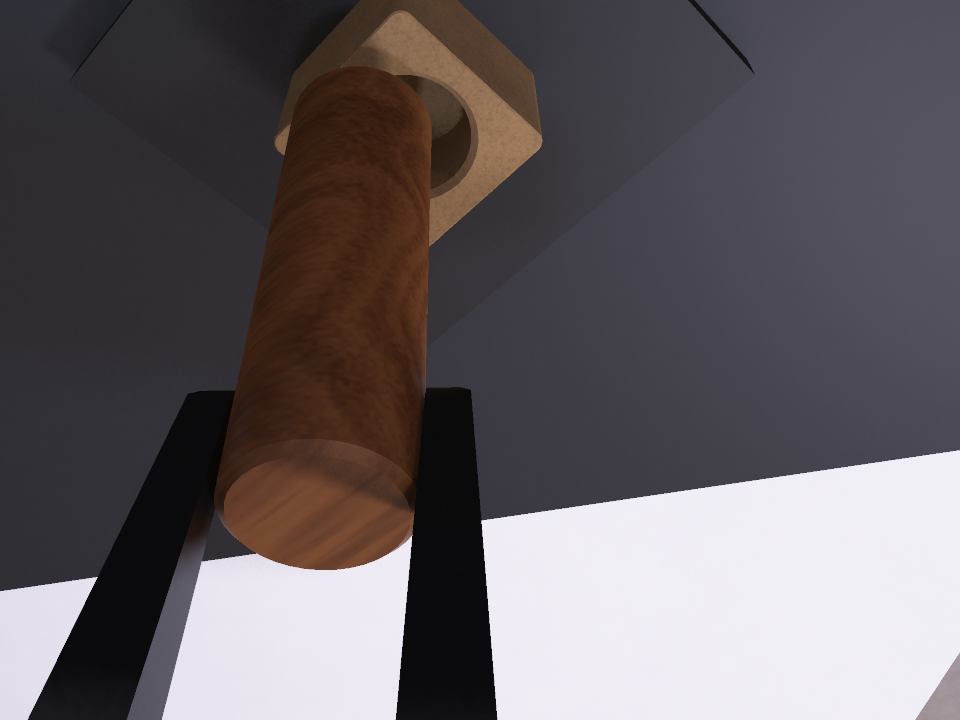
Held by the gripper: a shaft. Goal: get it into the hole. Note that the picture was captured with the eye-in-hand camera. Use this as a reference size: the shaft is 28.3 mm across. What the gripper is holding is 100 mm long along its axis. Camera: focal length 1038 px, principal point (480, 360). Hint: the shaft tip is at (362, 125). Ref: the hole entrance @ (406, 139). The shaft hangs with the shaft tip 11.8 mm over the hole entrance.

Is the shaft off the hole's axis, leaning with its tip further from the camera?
no
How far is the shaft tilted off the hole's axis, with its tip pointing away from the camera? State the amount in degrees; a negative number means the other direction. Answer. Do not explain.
-4
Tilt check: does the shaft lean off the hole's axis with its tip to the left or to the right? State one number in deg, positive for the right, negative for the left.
-1
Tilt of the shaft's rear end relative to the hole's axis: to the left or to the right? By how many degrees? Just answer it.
right, 1°
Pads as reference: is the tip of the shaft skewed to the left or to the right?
left
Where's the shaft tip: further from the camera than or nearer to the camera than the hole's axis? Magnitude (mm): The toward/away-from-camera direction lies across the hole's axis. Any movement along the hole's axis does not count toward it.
nearer, 8 mm
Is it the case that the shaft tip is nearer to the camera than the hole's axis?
yes
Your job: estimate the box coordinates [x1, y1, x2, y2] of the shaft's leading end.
[300, 70, 423, 177]
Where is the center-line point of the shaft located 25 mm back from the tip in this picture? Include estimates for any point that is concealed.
(354, 196)
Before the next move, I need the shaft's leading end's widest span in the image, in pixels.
124 px
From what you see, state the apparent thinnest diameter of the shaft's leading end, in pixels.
106 px
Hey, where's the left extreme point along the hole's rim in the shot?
(340, 130)
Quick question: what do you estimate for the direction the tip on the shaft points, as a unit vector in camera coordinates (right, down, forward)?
[-0.02, -0.69, 0.72]
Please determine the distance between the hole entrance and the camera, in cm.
23.3 cm
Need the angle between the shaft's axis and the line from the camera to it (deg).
32°
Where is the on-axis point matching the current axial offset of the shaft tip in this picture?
(403, 166)
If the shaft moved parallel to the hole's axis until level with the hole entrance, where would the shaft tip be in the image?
(366, 100)
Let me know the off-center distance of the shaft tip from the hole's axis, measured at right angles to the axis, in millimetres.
12 mm
